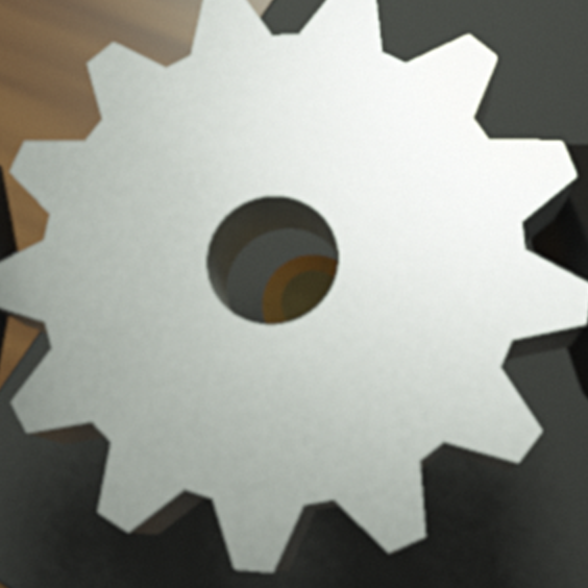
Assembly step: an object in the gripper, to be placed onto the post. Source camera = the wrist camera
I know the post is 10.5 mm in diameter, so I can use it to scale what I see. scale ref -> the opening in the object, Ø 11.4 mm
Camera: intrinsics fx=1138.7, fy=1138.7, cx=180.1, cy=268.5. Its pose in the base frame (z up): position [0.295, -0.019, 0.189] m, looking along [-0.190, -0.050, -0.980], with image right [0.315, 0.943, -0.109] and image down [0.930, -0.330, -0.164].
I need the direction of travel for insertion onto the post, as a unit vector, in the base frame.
[0.00, 0.00, -1.00]
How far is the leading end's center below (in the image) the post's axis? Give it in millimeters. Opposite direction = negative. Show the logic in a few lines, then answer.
Leading end at (286, 287), post at (313, 302)
Gap along the axis ≈ 9.1 mm
Pushed straight on, it lands at (288, 300)
Its miss has a component of 1.6 px up in the image
Scale that way ≈ 9.79 px/mm
Offset = 1.6 / 9.79 = 0.2 mm
Answer: -0.2
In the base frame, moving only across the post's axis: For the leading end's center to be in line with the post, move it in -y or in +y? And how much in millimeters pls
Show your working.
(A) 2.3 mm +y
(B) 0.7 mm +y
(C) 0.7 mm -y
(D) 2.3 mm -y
Move right ≈ 2.5 mm, along [0.32, 0.95, 0.00]
Move down in the image ≈ 0.2 mm, along [0.95, -0.32, 0.00]
y: 2.5 × 0.95 + 0.2 × -0.32 = 2.3 mm
Answer: A
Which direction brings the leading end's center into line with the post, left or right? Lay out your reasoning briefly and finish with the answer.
Leading end at (286, 287), post at (313, 302)
Gap along the axis ≈ 9.1 mm
Pushed straight on, it lands at (288, 300)
Its miss has a component of 24.8 px left
Scale that way ≈ 9.93 px/mm
Offset = 24.8 / 9.93 = 2.5 mm
Answer: Right
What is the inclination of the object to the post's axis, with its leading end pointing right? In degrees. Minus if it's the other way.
6
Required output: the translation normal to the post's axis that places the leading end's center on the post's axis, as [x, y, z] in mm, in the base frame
[0.9, 2.3, 0.0]
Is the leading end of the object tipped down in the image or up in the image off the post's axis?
Down
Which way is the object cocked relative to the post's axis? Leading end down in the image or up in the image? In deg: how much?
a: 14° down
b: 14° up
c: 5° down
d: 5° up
c
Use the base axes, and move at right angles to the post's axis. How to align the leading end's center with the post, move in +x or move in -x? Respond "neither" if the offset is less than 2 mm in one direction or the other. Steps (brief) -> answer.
Move right ≈ 2.5 mm, along [0.32, 0.95, 0.00]
Move down in the image ≈ 0.2 mm, along [0.95, -0.32, 0.00]
x: 2.5 × 0.32 + 0.2 × 0.95 = 1.0 mm
Answer: neither
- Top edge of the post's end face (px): (312, 270)
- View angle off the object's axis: 15°
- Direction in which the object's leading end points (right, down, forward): [0.20, 0.24, 0.95]
